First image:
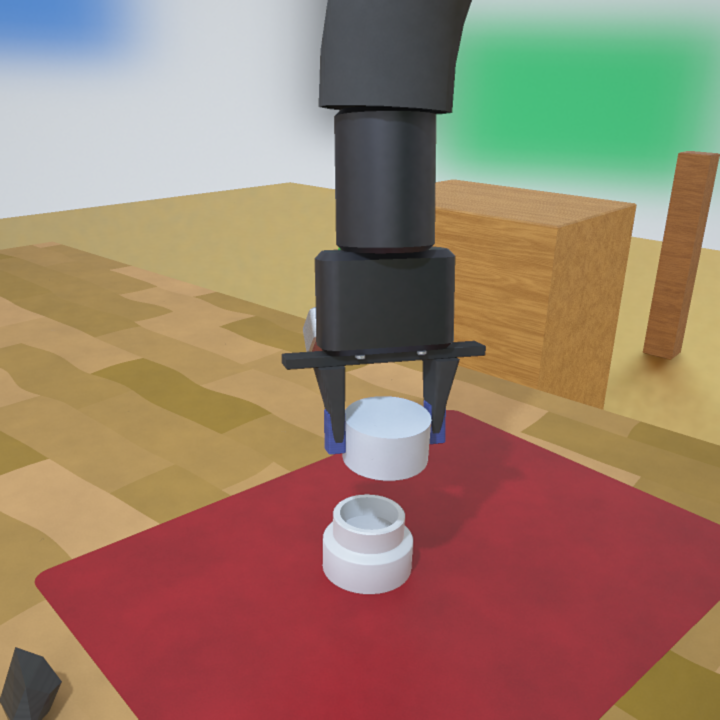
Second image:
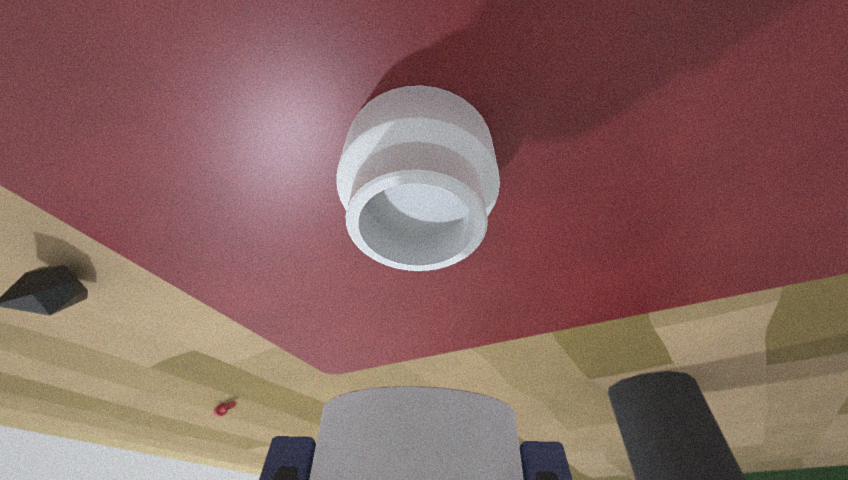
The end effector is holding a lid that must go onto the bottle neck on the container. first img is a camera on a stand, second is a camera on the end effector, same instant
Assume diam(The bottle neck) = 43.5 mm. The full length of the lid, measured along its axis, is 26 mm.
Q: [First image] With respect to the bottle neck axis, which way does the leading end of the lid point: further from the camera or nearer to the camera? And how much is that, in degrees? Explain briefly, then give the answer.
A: If it were straight, the lid would be seen about 62° from end-on
It's seen about 58° from end-on
Its tail end leans 62 - 58 = 4° nearer to the camera, so its leading end points further from the camera
Answer: Further, 4°
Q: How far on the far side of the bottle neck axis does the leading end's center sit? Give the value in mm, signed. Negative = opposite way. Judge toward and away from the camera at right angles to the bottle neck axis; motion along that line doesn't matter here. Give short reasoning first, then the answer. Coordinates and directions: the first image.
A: The first image: leading end at [385, 457], bottle neck at [369, 512]
The second image: leading end at [419, 415], bottle neck at [416, 229]
Let g be the gap along the axis, d the offset away from the first image's camera, and s the offset to the right in the first image
s ≈ 7.6 mm
In the first image it looks 31.1 mm out along the axis: 0.84 g + 0.54 d - 0.01 s = 31.1
In the second image it looks 47.3 mm out along the axis: 0.72 g - 0.67 d + 0.2 s = 47.3
Solving: g = 47.9 mm, d = -16.8 mm
Answer: -16.8
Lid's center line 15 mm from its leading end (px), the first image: [386, 433]
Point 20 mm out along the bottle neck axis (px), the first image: [370, 484]
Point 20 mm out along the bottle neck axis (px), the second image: [414, 282]
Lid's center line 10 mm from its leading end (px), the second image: [417, 461]
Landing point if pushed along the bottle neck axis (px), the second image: [422, 267]
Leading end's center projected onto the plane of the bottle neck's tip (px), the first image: [381, 529]
